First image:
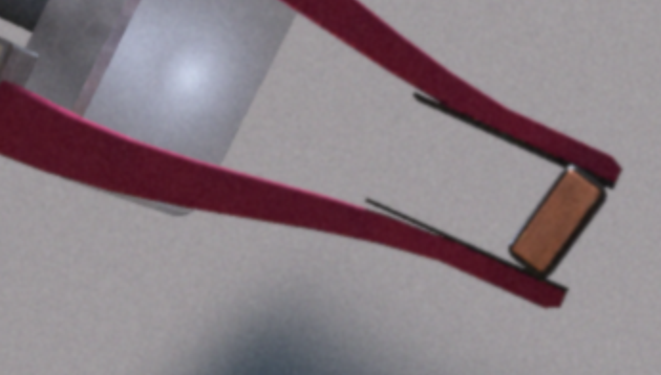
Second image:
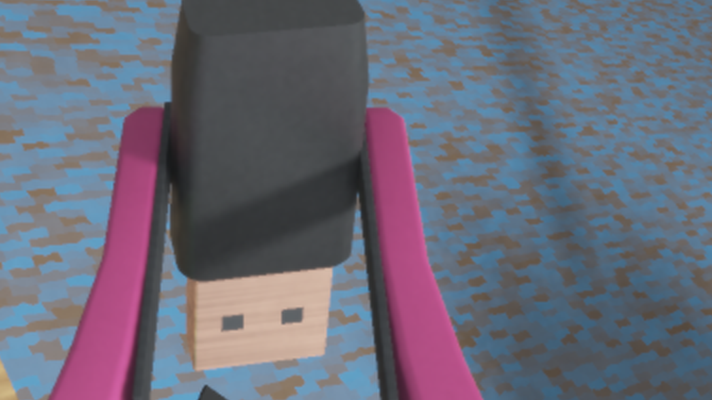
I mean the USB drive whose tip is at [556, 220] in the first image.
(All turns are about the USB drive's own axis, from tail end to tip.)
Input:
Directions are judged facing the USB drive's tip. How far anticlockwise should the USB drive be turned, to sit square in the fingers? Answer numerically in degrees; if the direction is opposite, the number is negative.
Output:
+12
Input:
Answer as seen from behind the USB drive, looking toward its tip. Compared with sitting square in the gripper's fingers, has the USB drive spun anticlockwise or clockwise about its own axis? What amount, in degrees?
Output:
Anticlockwise, 12°
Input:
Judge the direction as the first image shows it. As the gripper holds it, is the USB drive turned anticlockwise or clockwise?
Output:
Clockwise
